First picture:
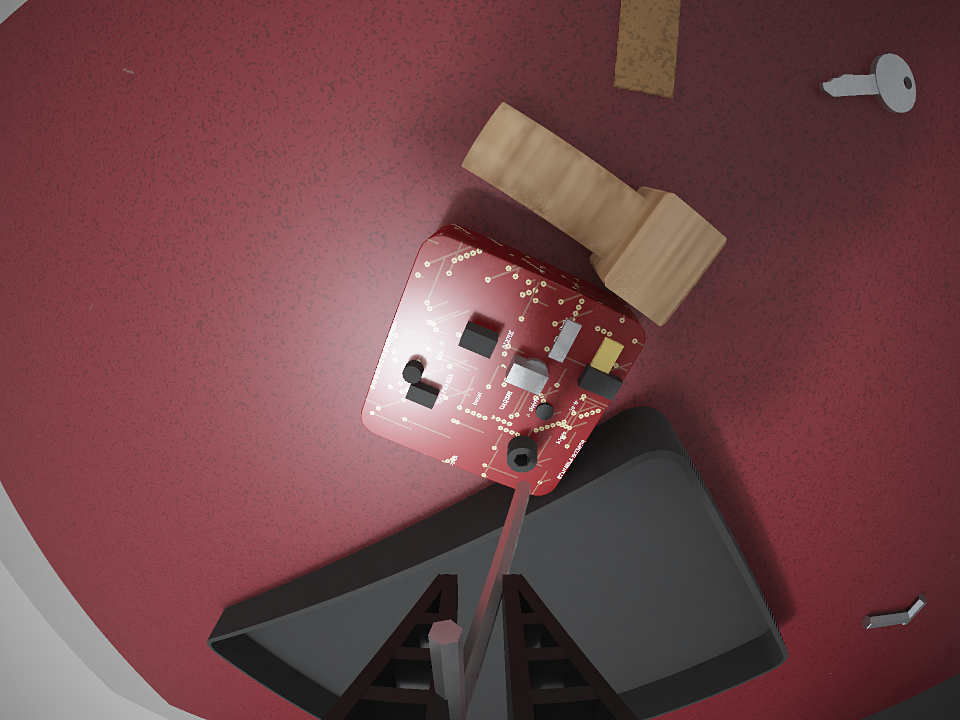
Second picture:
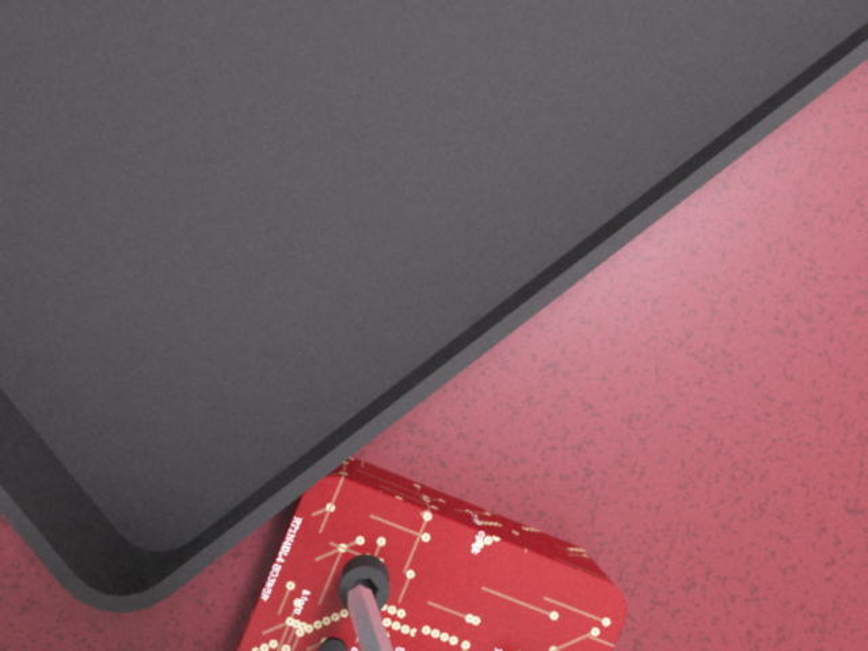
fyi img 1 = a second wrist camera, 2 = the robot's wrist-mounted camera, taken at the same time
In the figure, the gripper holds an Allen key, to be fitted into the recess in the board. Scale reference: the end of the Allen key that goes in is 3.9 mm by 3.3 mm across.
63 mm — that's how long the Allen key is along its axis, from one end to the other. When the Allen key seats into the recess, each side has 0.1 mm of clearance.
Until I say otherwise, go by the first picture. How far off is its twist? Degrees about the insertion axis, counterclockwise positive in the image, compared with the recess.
+23
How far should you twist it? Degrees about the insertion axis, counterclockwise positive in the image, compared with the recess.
-23
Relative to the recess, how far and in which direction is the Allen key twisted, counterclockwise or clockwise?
It's twisted 23° counterclockwise.
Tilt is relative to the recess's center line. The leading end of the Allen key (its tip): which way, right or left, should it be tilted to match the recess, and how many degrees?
Left, 9°
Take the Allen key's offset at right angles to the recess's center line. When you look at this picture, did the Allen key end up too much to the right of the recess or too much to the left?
right
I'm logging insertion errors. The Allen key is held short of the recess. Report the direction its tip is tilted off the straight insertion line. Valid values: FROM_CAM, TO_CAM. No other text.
FROM_CAM
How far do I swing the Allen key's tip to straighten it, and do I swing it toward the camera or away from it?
5°, toward the camera
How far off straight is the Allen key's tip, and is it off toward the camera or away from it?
5°, away from the camera
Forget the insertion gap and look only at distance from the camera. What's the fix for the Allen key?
Move it toward the camera.
